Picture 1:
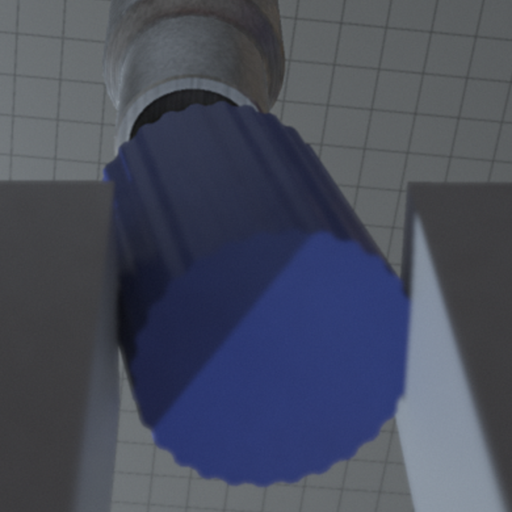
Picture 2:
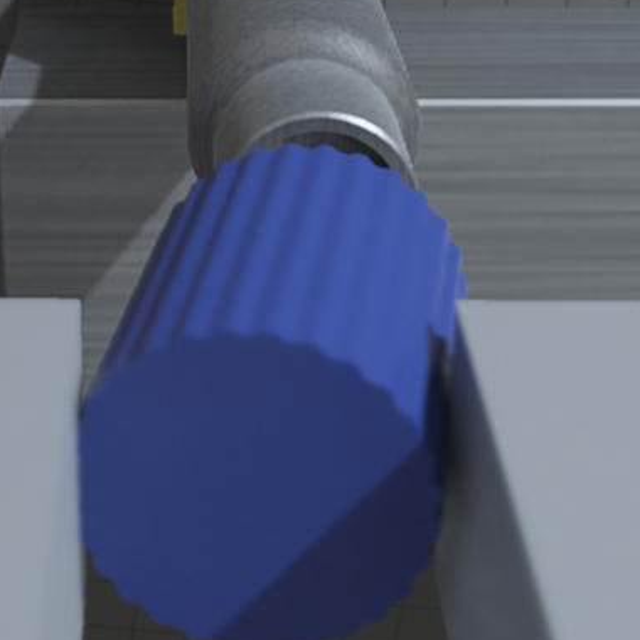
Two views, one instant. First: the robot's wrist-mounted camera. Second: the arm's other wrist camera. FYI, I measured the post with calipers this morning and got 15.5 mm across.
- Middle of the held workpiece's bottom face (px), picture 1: (211, 216)

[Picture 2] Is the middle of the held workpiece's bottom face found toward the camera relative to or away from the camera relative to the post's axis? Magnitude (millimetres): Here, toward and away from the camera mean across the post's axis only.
0 mm

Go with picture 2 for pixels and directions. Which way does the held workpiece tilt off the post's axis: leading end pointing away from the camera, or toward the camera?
Toward

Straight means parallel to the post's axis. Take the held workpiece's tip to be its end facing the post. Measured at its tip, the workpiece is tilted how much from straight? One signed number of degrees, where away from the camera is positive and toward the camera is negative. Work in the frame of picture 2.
-3°
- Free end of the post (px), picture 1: (193, 147)
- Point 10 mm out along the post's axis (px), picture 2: (327, 260)
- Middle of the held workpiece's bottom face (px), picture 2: (308, 290)
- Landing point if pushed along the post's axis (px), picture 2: (297, 218)

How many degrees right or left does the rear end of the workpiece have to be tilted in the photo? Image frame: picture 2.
11° right.

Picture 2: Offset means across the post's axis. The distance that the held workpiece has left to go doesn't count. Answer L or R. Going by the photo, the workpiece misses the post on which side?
L

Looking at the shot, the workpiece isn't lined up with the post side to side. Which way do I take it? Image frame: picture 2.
Right
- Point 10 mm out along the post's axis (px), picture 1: (192, 197)
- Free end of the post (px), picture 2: (318, 211)
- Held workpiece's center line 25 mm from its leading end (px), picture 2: (252, 489)
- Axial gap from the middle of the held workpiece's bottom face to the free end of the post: 14 mm
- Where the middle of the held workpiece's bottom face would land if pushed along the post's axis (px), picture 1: (210, 142)
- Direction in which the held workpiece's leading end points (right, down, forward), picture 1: [-0.21, -0.41, 0.89]
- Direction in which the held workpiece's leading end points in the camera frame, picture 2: [0.16, -0.47, 0.87]

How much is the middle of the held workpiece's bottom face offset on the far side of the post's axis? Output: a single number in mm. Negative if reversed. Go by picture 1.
-1
